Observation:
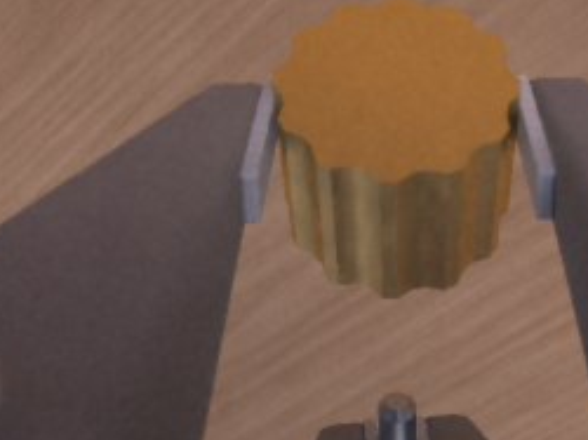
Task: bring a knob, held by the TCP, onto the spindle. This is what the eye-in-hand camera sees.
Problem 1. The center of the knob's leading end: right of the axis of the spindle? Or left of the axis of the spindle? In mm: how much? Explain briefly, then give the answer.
Leading end at (396, 200), spindle at (397, 401)
Gap along the axis ≈ 32.8 mm
Pushed straight on, it lands at (400, 394)
Its miss has a component of 3.6 px right
Scale that way ≈ 7.49 px/mm
Offset = 3.6 / 7.49 = 0.5 mm
So: 0.5 mm right
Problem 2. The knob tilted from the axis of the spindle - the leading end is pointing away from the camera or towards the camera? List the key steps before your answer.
If it were straight, the knob would be seen about 51° from end-on
It's seen about 36° from end-on
Its rear end leans 51 - 36 = 15° towards the camera, so its leading end points away from the camera
So: Away
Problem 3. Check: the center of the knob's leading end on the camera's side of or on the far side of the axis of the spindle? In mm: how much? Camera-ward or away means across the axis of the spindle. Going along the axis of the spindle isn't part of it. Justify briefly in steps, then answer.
Leading end at (396, 200), spindle at (397, 401)
Gap along the axis ≈ 32.8 mm
Pushed straight on, it lands at (400, 394)
Its miss has a component of 7.0 px away from the camera
Scale that way ≈ 6.05 px/mm
Offset = 7.0 / 6.05 = 1.2 mm
So: 1.2 mm to the far side
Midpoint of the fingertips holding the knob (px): (395, 98)
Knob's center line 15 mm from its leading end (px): (395, 118)
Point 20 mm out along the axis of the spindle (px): (394, 288)
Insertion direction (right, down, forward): [0.03, 0.89, 0.46]
